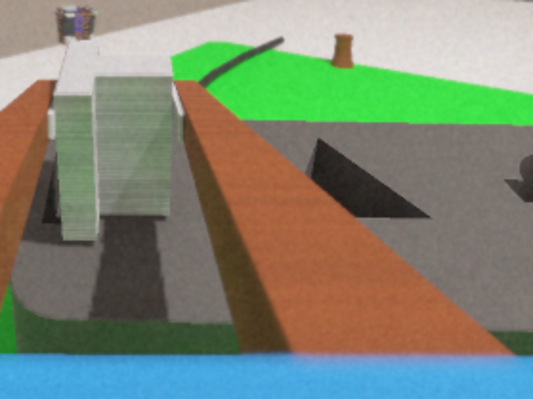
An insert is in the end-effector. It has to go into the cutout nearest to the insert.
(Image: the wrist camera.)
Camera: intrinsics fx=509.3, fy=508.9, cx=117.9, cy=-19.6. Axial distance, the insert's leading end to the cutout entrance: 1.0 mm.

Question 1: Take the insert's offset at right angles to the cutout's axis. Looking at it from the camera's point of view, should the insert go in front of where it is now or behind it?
behind

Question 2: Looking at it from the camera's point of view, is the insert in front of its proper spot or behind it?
front

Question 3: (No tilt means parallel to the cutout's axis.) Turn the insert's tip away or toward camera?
away

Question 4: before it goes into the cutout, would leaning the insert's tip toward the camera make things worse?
yes

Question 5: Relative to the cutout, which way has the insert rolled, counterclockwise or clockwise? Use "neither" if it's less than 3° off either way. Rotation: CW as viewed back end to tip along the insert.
neither
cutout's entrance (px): (103, 181)
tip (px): (119, 202)
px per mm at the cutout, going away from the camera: 2.6
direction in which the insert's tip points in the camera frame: [0.02, 0.95, 0.33]
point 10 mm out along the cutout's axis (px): (103, 152)
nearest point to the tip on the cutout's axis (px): (103, 178)
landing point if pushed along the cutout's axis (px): (119, 206)
